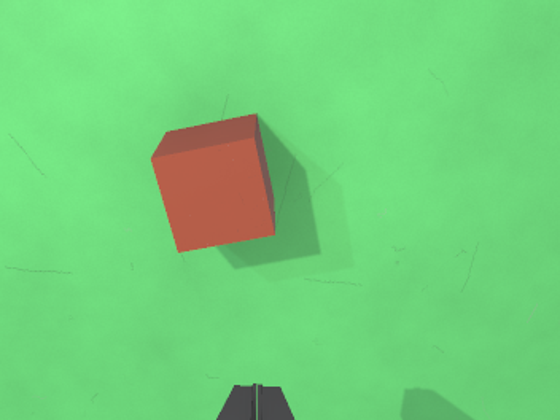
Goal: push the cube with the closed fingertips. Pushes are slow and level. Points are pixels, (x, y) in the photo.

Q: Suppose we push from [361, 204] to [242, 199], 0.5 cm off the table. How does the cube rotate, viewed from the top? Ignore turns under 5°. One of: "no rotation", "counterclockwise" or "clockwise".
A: clockwise
